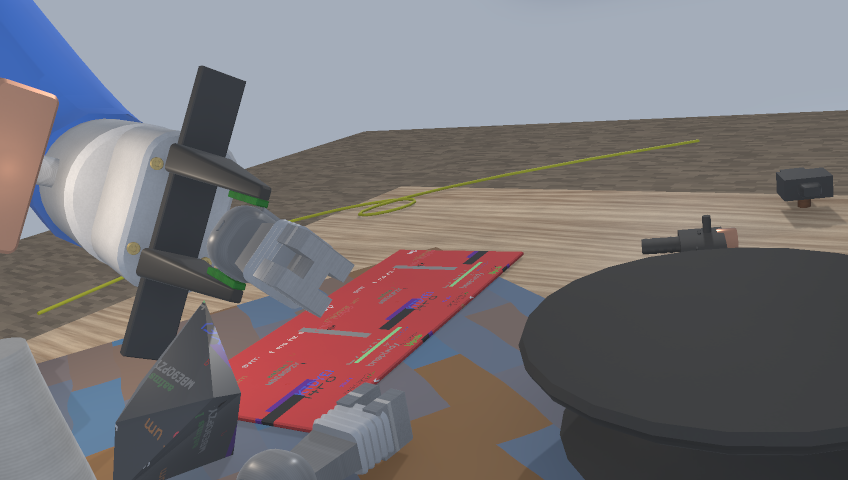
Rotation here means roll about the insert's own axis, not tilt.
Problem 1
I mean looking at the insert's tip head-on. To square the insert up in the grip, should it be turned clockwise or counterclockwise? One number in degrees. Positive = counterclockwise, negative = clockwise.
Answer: 20
